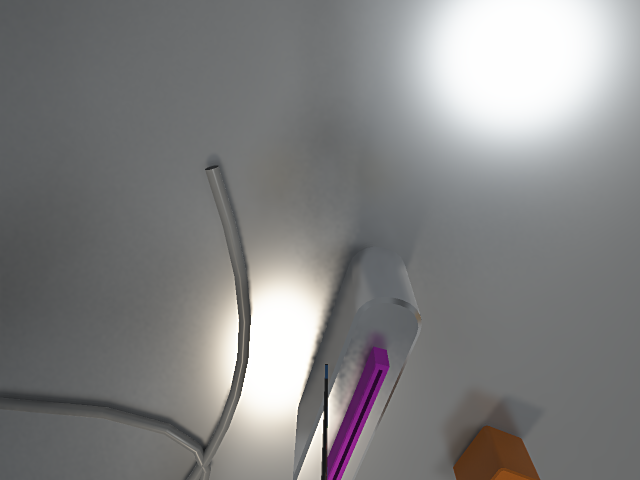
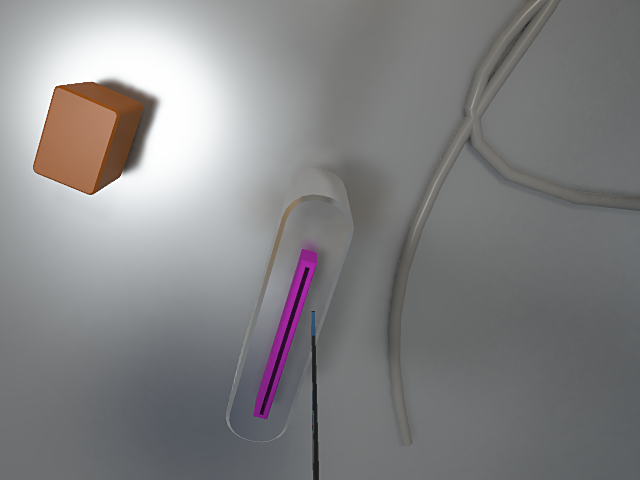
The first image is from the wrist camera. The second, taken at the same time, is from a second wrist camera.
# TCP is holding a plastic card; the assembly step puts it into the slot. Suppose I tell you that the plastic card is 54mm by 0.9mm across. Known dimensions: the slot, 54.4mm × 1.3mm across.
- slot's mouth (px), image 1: [354, 433]
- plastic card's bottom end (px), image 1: [326, 444]
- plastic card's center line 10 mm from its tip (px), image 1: [325, 464]
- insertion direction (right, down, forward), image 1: [0.01, -0.40, 0.92]
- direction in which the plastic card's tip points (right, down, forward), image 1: [0.03, -0.20, 0.98]
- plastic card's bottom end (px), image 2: [313, 381]
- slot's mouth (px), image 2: [283, 344]
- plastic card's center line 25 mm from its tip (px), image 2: [314, 455]
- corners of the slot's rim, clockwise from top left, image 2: [304, 269], [308, 270], [263, 412], [260, 411]
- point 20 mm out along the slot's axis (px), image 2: [279, 383]
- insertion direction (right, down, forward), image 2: [-0.01, -0.34, 0.94]
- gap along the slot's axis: 11 mm
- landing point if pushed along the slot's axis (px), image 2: [313, 360]
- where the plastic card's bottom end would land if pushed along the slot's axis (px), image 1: [326, 419]
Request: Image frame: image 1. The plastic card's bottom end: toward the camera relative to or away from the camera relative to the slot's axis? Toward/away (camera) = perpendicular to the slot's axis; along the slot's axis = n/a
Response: toward
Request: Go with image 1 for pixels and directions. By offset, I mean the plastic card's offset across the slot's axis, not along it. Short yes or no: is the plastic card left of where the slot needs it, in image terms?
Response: Yes
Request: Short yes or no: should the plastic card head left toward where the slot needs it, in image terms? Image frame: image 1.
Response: No
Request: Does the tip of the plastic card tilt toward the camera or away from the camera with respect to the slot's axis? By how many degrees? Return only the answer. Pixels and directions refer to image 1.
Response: away, 12°
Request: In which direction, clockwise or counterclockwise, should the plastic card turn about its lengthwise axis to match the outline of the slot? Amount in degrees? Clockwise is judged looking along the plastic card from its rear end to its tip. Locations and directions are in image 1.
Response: clockwise, 17°
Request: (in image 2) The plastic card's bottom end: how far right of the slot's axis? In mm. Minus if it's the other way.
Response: 10
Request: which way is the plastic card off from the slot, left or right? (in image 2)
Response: right
